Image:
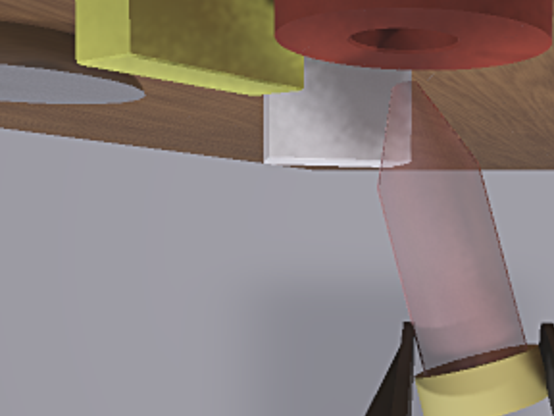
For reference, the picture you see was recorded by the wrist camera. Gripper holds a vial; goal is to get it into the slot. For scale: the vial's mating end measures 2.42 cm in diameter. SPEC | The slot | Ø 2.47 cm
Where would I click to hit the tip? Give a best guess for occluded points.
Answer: (404, 85)

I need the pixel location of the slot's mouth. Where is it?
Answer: (404, 42)

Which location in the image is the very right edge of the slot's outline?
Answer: (458, 43)

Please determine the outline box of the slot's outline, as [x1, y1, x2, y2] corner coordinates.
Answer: [351, 29, 458, 53]

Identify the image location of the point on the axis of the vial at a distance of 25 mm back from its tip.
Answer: (431, 189)

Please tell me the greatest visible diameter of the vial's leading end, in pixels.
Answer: 26 px

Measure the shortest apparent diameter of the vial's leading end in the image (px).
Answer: 7 px

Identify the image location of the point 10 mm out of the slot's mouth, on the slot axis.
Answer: (404, 86)

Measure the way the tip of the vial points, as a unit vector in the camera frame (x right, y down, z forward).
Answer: [-0.25, -0.97, 0.06]

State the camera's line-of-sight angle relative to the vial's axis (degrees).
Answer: 73.7°

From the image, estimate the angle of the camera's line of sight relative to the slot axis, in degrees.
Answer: 77.5°

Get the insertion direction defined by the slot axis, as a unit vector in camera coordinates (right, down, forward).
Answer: [0.01, -1.00, -0.06]

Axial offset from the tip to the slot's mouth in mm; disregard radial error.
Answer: 10.0 mm

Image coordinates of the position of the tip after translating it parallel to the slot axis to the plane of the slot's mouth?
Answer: (404, 41)

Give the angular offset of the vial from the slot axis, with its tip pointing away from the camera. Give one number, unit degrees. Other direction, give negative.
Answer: 7.5

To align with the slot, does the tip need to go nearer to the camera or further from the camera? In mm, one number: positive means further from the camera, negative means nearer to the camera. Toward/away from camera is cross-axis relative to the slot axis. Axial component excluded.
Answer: 0.2

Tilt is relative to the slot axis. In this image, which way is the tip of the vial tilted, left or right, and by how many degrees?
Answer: Left, 14.8 degrees

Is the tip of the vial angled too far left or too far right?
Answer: Too far left
